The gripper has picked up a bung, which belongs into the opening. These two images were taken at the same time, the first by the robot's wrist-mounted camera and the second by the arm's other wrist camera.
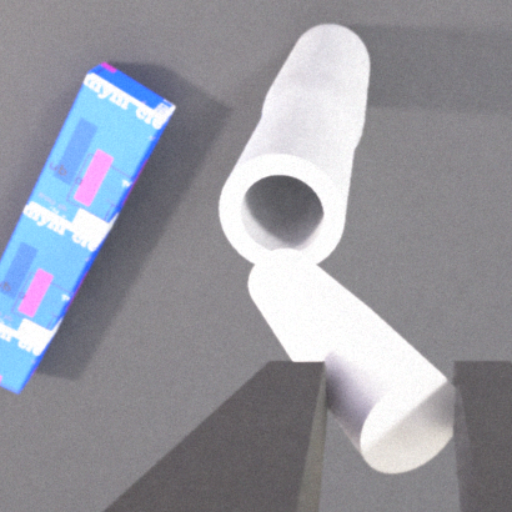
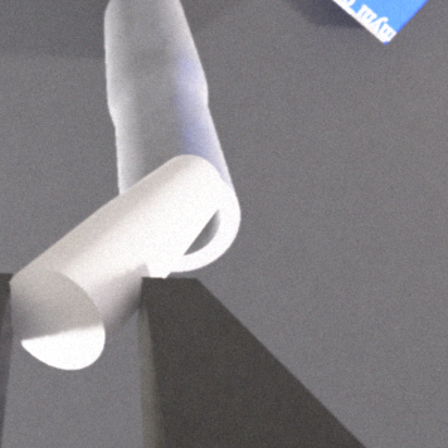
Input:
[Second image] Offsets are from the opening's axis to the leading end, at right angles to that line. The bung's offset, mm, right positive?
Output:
3 mm
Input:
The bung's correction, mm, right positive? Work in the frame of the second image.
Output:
-3 mm
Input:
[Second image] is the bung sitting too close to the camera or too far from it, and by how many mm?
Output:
too close to the camera, 9 mm
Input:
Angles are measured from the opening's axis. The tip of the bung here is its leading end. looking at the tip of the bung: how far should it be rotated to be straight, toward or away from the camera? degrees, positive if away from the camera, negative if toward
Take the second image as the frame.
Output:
-10°
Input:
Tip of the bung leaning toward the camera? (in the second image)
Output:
No
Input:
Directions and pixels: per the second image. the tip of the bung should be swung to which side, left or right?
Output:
left
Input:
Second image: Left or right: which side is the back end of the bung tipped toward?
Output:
Left
